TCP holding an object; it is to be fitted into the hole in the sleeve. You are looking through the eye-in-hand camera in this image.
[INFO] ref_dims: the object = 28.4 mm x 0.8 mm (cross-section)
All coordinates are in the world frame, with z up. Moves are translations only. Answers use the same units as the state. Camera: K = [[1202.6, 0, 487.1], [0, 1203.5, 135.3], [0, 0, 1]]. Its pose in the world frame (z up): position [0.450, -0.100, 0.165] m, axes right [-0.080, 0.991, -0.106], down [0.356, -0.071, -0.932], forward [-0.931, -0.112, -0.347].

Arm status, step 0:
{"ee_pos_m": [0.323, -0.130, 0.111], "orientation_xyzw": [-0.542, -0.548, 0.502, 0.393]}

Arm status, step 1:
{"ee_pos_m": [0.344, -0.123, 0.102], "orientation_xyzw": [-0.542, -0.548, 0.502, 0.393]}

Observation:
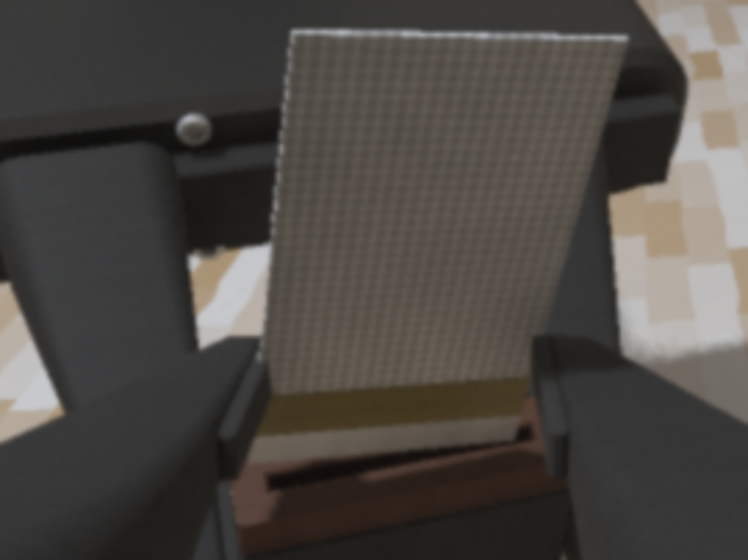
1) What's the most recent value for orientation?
[-0.542, -0.548, 0.502, 0.393]
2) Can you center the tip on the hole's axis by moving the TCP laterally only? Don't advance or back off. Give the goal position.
[0.342, -0.121, 0.102]
